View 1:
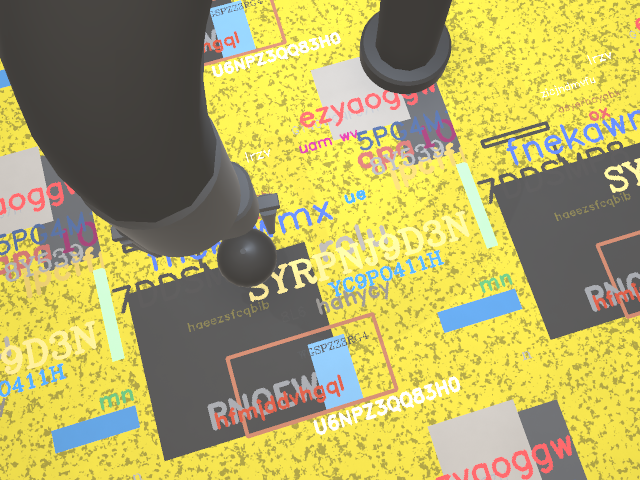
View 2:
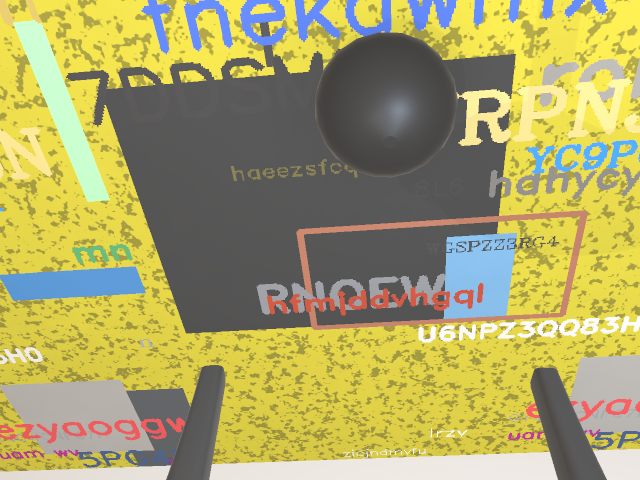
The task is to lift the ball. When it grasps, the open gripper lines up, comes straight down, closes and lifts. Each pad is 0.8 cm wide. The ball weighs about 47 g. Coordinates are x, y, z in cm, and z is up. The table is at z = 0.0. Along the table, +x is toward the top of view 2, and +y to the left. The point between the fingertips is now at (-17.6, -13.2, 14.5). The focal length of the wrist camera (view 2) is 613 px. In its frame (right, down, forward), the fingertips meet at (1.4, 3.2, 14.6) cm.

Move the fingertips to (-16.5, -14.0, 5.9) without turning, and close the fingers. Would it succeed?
No.

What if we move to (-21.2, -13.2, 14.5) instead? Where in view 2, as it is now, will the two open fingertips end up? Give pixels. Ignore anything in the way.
(237, 458) and (502, 461)
